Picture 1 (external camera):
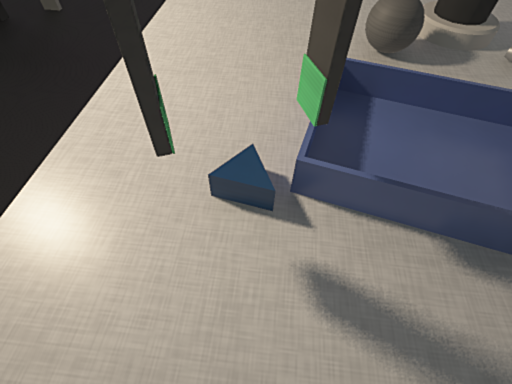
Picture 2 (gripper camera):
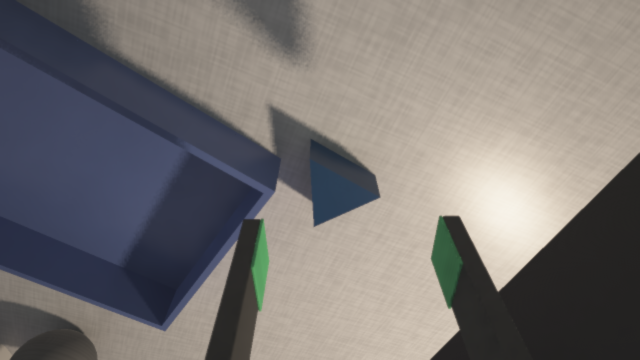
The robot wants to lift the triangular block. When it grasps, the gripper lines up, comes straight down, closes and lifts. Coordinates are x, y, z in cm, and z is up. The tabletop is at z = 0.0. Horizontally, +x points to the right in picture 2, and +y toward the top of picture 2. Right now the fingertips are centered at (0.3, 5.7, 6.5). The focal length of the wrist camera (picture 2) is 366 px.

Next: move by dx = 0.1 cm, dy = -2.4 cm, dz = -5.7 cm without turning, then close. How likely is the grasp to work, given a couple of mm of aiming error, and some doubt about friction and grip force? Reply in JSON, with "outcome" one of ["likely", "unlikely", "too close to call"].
{"outcome": "too close to call"}
